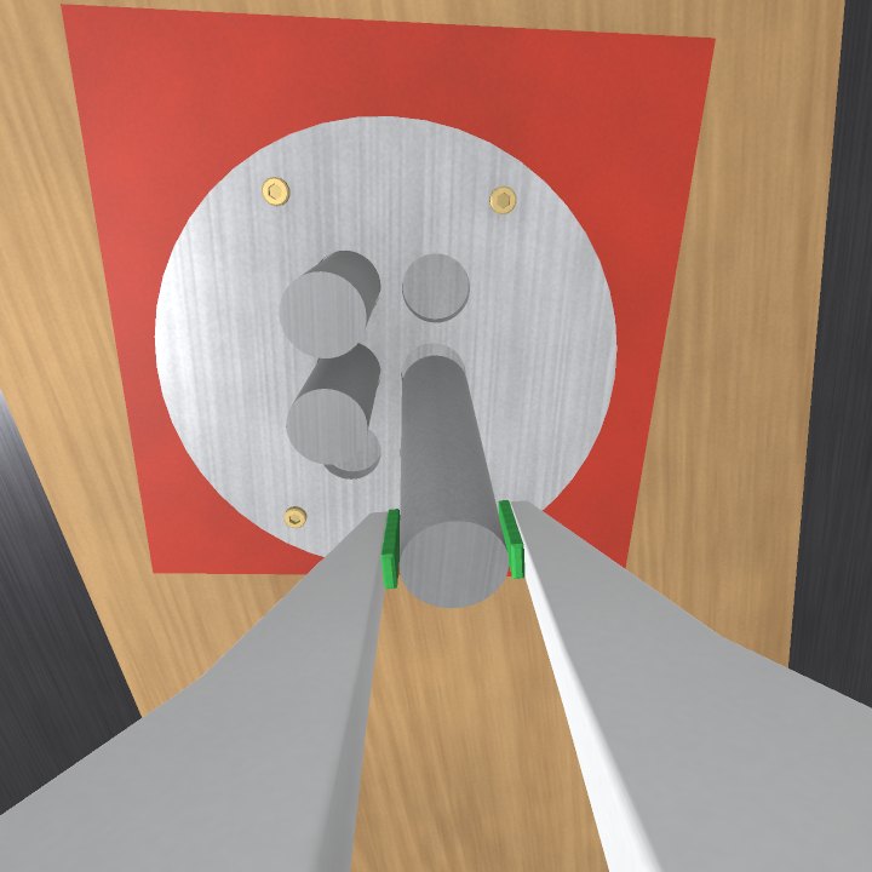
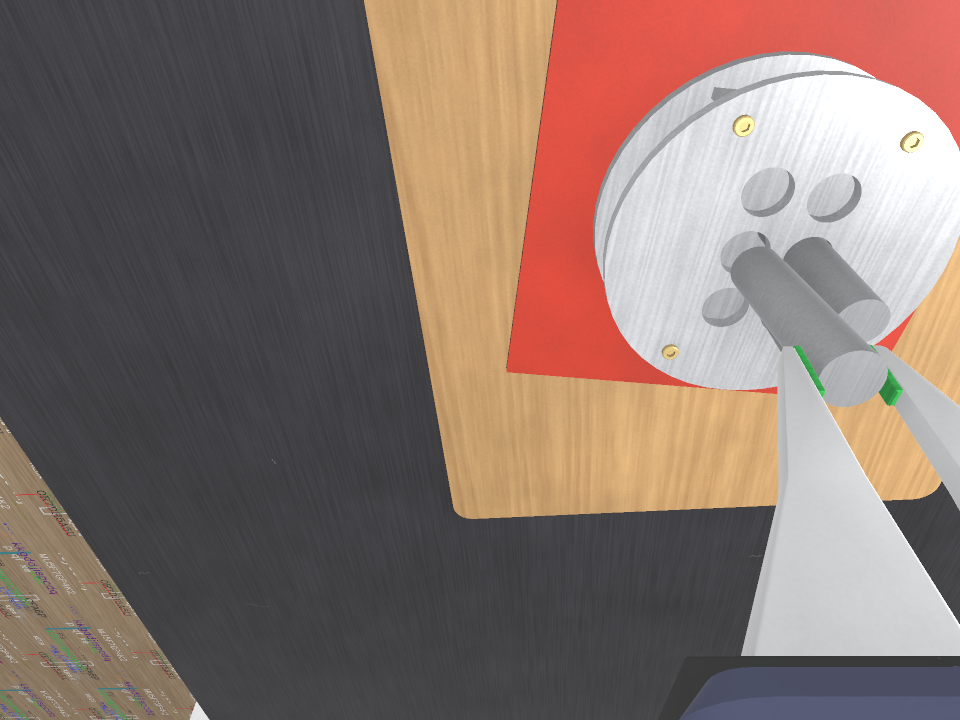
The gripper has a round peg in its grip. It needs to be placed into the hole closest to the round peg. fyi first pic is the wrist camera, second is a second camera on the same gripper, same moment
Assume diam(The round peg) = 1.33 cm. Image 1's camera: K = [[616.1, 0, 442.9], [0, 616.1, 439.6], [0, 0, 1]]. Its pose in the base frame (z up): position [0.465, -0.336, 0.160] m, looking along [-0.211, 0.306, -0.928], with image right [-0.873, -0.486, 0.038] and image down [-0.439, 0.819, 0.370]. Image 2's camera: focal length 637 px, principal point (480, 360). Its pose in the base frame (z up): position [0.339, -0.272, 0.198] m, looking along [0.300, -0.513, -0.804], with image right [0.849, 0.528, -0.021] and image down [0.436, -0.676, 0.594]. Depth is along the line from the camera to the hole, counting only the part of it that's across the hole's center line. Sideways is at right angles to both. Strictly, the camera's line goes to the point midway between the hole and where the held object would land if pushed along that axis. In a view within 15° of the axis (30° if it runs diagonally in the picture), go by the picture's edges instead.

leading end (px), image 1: (434, 386)
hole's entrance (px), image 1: (433, 375)
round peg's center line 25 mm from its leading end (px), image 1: (441, 444)
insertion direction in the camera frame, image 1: [-0.04, -0.37, 0.93]
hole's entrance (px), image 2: (745, 253)
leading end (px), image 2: (755, 269)
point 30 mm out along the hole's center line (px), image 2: (783, 308)
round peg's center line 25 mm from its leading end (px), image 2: (790, 309)
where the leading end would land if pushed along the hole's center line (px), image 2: (744, 254)
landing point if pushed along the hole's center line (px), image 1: (433, 374)

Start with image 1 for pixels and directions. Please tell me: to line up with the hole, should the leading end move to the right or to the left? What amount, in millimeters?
0.1 mm left

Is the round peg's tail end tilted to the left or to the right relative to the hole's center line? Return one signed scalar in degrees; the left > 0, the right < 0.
-0.5

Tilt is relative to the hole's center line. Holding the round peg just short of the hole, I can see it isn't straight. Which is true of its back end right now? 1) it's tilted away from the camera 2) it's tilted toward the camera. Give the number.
1

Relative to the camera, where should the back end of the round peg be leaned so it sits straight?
Toward the camera

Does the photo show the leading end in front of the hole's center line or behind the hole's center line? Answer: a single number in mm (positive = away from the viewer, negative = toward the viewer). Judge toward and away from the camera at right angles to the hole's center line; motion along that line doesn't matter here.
-0.1

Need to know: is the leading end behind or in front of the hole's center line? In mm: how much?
0.1 mm in front

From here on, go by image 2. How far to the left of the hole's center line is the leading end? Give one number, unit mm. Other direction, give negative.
+0.2
